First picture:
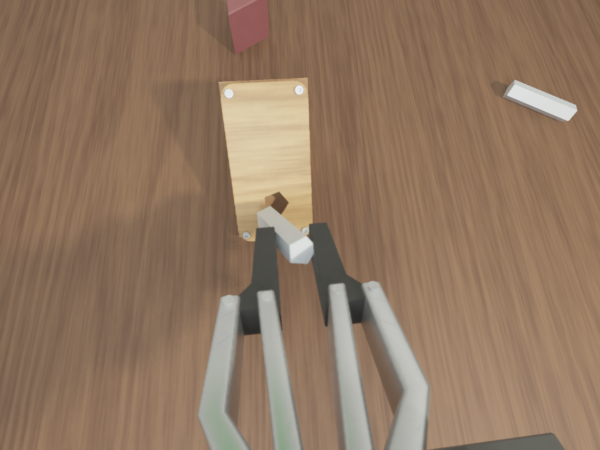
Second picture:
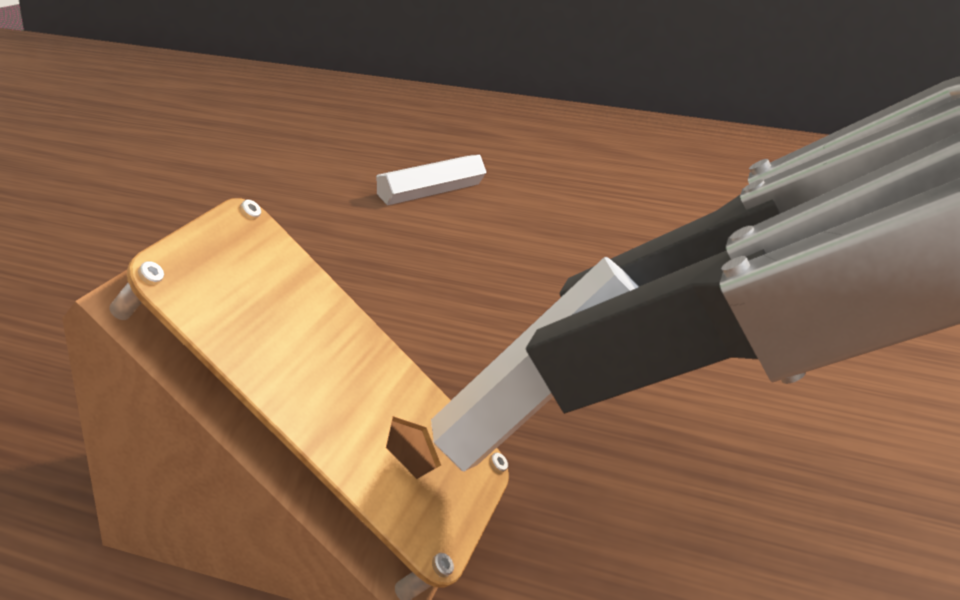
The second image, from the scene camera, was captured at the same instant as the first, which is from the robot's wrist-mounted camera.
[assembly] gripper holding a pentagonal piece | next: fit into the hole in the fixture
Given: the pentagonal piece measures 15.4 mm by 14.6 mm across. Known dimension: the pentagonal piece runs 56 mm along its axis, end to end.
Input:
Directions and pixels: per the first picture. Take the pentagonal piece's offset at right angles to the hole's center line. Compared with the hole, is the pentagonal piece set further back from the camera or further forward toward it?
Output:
Further back
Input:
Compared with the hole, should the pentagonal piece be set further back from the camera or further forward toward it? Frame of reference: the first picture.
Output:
Further forward
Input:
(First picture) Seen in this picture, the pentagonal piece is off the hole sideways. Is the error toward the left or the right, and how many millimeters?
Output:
Toward the left, 6.2 mm
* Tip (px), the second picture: (451,447)
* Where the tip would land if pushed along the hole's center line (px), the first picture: (267,210)
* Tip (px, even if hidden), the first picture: (267,217)
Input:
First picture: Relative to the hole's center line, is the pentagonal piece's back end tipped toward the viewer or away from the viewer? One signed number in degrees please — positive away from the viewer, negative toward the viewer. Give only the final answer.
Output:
-2
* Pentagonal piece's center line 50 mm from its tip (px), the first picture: (297,247)
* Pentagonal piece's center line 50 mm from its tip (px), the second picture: (610,301)
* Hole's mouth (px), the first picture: (276,203)
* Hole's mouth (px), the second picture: (412,446)
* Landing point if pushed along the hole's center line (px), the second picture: (415,474)
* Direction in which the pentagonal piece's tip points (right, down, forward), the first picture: [-0.40, -0.32, 0.86]
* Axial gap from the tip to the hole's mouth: 13.3 mm
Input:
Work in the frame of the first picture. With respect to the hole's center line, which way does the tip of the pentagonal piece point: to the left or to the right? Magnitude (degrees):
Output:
Left, 18 deg
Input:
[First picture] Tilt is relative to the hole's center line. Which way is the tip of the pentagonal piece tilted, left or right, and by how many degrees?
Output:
Left, 18 degrees
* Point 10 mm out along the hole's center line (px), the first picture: (276,208)
